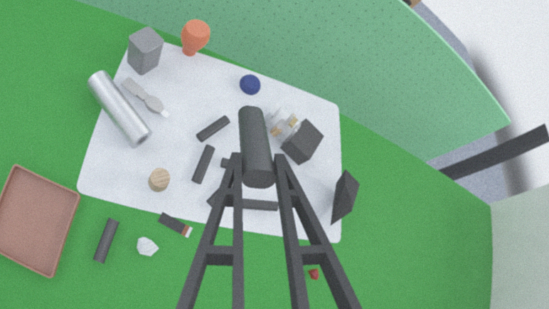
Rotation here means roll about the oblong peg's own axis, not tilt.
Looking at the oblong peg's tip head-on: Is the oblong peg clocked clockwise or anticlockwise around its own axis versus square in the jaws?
anticlockwise
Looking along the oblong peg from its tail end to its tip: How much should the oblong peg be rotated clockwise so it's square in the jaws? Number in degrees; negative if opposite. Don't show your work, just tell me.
-6.8
